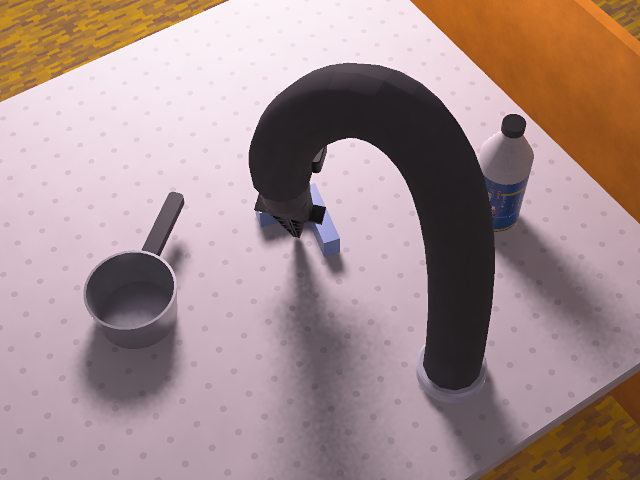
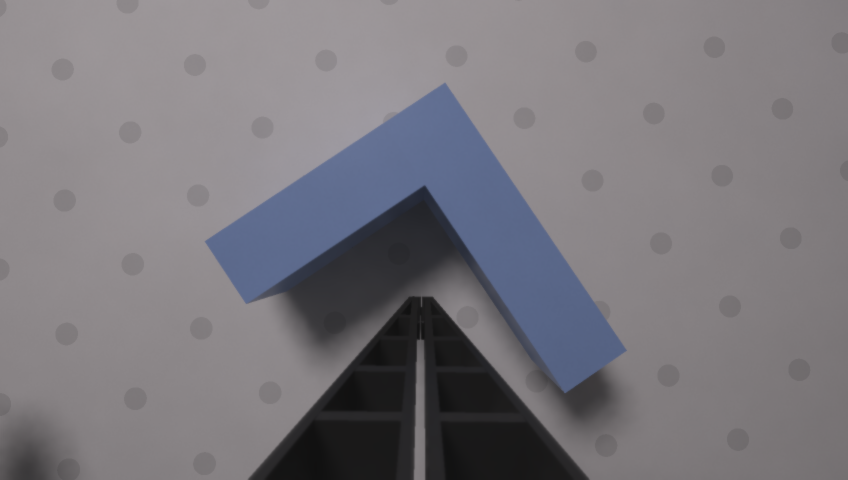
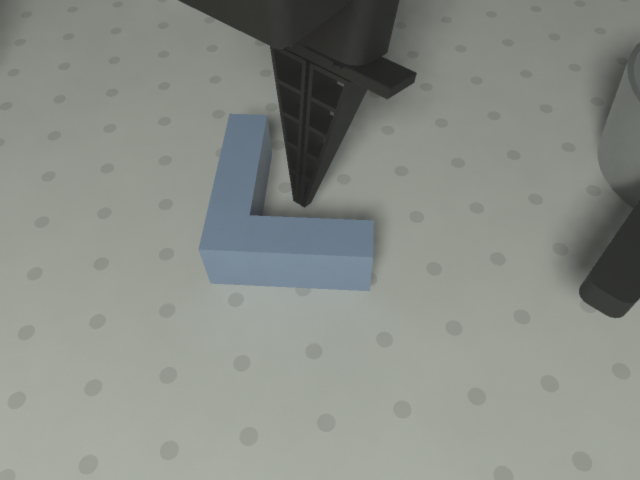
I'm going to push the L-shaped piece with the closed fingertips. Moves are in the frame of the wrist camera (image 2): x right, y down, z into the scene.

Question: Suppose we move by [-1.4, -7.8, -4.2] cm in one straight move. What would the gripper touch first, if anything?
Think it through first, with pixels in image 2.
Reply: Path of the gripper's tip: [421, 304] to [369, 47]
Height above the table: 0.5 cm to 4.9 cm
After 3.6 cm, a finger hits the L-shaped piece at [391, 212].
Answer: The L-shaped piece

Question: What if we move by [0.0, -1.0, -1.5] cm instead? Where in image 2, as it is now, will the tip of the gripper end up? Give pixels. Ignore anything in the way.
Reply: [420, 284]

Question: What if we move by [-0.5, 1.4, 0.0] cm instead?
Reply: [408, 341]
